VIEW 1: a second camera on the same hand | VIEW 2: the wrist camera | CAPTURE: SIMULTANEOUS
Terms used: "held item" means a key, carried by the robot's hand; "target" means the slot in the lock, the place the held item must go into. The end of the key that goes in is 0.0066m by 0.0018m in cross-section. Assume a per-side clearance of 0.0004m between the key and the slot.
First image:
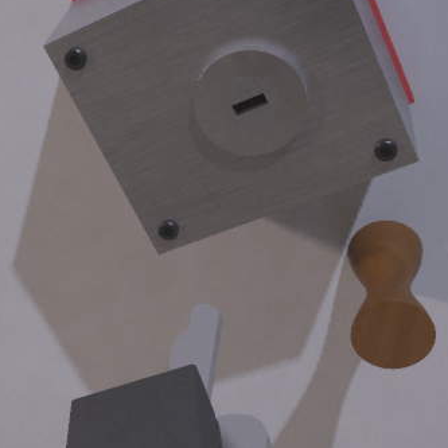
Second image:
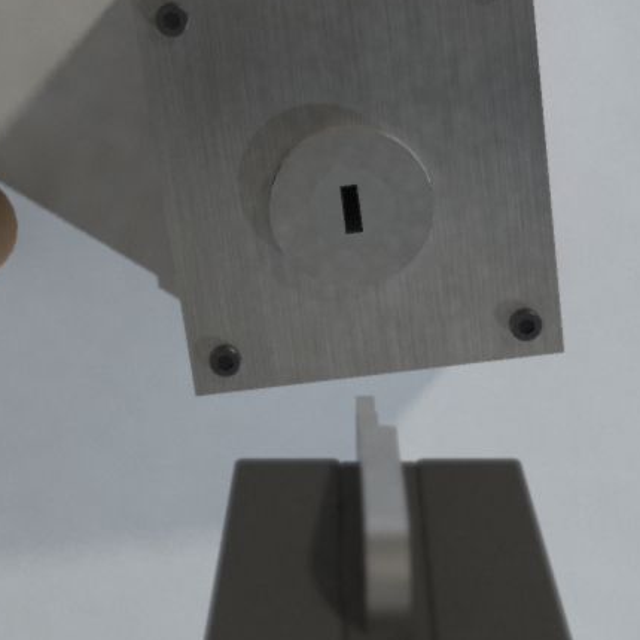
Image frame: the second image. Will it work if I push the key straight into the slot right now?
No. Roll the key 7.3 degrees anticlockwise, as seen from its back end. Shift the key 2.4 mm further from the camera. Then slide it straight in.
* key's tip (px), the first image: [202, 309]
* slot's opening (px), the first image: [249, 104]
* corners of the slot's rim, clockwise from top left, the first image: [231, 105], [263, 92], [268, 103], [236, 116]
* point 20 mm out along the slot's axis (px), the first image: [243, 143]
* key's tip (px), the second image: [364, 404]
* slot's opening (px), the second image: [351, 209]
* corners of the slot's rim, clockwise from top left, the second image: [339, 186], [357, 184], [363, 232], [345, 234]
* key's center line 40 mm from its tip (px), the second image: [380, 616]
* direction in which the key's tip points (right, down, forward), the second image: [0.00, -0.29, 0.96]
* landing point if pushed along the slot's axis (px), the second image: [349, 193]
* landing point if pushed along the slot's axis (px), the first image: [239, 108]
